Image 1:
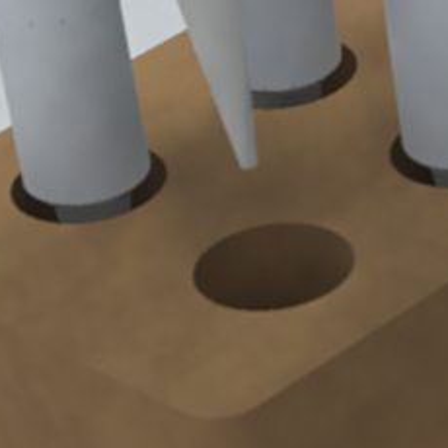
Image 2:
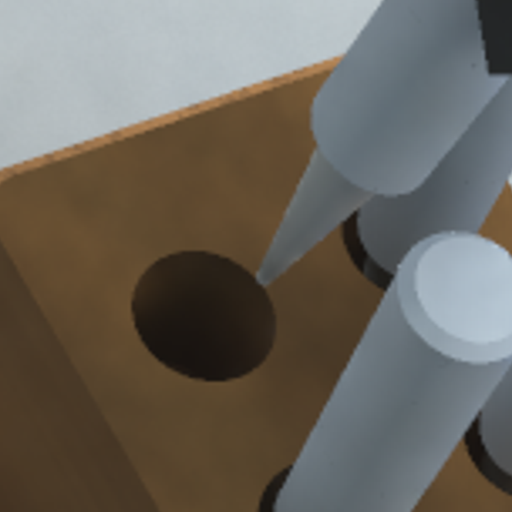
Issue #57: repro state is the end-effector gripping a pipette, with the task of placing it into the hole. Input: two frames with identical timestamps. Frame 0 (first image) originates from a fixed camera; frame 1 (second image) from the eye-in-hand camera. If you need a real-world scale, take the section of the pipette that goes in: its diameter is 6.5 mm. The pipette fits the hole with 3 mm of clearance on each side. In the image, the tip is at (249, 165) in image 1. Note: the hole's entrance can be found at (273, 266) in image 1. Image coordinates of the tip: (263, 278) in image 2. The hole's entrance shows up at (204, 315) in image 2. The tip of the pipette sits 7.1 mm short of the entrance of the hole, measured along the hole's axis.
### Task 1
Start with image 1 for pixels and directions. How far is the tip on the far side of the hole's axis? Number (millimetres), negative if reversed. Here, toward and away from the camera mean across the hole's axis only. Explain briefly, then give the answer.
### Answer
Image 1: tip at (249, 165), hole at (273, 266)
Image 2: tip at (263, 278), hole at (204, 315)
Let g be the gap along the axis, d the offset away from image 1's camera, and s the offset to the right in image 1
s ≈ -0.6 mm
In image 1 it looks 7.9 mm out along the axis: 0.85 g + 0.53 d = 7.9
In image 2 it looks 3.3 mm across the axis (right is positive): 0.99 d + 0.17 s = 3.3
Solving: g = 7.2 mm, d = 3.4 mm
Answer: 3.4
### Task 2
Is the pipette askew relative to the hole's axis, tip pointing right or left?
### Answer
right
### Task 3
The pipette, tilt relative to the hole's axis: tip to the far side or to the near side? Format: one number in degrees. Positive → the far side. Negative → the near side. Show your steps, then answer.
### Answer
Tip at (249, 165)
10 mm back along its center line: (219, 42)
If it were straight, that would be at (230, 50)
The difference has a component of 11.0 px to the far side
At about 6.46 px/mm, that's 11.0 / 6.46 = 1.7 mm
Its upper end leans asin(1.7 / 10) = 10° that way, so its tip points to the near side
Answer: -10
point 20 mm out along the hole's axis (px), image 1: (236, 37)
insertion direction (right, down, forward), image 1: [0.05, 0.80, 0.60]
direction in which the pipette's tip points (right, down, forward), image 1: [0.15, 0.87, 0.47]
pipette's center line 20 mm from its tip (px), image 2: (365, 144)
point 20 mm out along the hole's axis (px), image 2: (254, 188)
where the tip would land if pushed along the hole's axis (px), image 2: (245, 320)
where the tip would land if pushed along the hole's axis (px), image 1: (262, 243)
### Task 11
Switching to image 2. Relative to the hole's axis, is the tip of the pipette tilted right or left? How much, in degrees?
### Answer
9° left
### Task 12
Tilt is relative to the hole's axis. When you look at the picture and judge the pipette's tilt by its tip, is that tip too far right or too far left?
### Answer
The tip is too far left.
